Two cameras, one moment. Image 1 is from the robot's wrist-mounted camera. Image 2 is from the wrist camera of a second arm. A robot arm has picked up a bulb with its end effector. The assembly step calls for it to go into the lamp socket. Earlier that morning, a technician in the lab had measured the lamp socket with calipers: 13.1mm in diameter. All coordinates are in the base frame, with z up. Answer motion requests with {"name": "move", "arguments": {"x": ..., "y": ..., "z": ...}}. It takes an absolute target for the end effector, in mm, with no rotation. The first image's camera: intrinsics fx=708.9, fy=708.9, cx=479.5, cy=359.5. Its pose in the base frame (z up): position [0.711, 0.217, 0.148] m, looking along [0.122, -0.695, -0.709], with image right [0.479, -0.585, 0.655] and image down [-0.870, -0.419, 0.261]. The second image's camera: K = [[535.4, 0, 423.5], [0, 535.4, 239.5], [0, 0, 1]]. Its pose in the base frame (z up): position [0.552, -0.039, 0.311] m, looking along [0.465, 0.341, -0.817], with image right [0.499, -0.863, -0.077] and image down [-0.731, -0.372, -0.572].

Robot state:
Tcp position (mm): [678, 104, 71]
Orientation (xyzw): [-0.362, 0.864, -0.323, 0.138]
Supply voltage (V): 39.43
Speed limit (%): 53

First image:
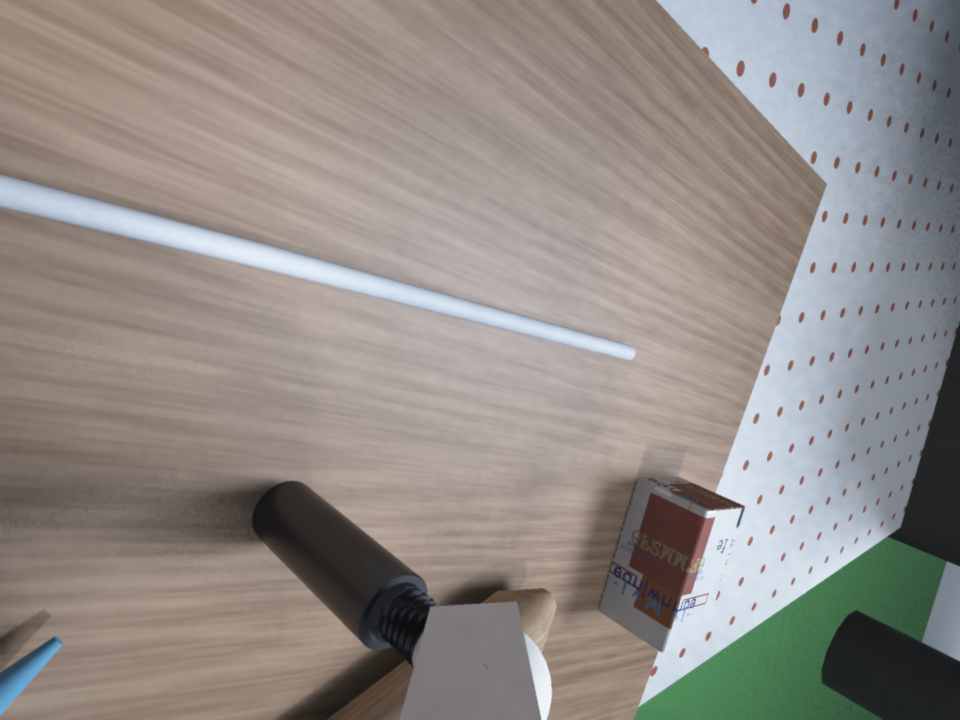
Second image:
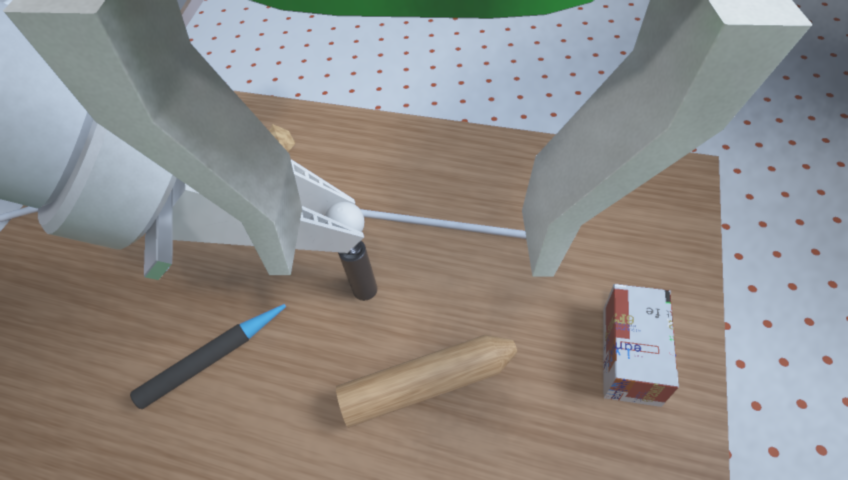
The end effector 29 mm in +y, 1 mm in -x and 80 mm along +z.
{"name": "move", "arguments": {"x": 677, "y": 133, "z": 151}}
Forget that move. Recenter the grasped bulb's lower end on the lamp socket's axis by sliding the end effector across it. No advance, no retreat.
{"name": "move", "arguments": {"x": 677, "y": 104, "z": 71}}
